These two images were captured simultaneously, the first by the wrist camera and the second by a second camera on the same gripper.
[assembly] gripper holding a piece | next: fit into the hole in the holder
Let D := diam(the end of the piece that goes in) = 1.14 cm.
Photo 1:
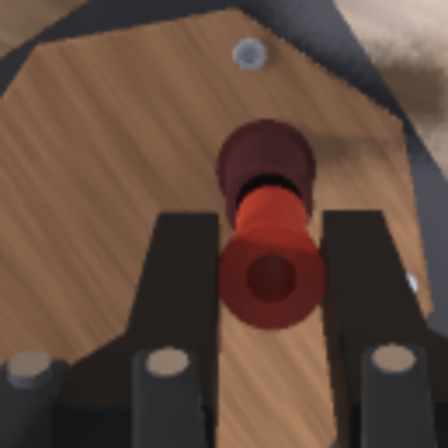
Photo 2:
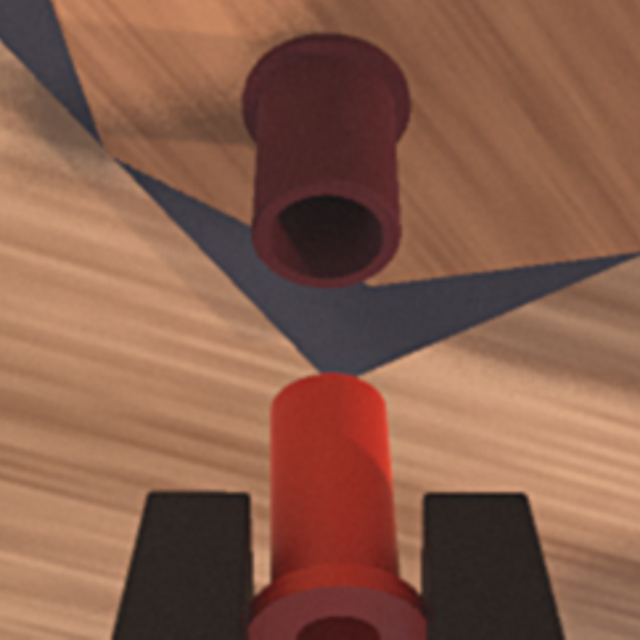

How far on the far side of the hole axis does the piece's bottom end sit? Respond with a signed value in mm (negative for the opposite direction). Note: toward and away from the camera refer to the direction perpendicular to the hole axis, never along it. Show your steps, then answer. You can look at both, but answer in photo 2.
Photo 2: tip at [328, 412], hole at [326, 237]
Photo 1: tip at [271, 220], hole at [269, 205]
Let g be the gap along the axis, d the offset away from photo 2's camera, and s the offset to the right in photo 2
s ≈ 0.2 mm
In photo 2 it looks 16.7 mm out along the axis: 0.69 g + 0.72 d = 16.7
In photo 1 it looks 2.4 mm out along the axis: 0.32 g - 0.94 d - 0.08 s = 2.4
Solving: g = 19.8 mm, d = 4.2 mm
=> +4.2
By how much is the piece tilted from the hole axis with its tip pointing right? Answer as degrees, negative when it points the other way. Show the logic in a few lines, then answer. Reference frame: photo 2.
Tip at [328, 412]
20 mm back along its center line: [336, 600]
If it were straight, that would be at [328, 600]
The difference has a component of 7.9 px right
At about 11.72 px/mm, that's 7.9 / 11.72 = 0.7 mm
Its rear end leans asin(0.7 / 20) = 2° that way, so its tip points left
=> -2
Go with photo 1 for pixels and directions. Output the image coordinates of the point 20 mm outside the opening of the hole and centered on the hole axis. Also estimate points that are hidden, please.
[272, 246]
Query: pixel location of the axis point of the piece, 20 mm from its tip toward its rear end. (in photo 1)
[271, 268]
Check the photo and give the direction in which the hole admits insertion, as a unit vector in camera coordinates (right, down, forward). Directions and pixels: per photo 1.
[-0.02, -0.16, 0.99]
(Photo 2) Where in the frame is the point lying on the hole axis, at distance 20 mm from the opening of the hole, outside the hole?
[326, 385]
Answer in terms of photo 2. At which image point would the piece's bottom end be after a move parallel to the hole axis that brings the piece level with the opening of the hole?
[327, 266]
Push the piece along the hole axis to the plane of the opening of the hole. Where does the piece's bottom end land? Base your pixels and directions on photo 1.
[268, 183]
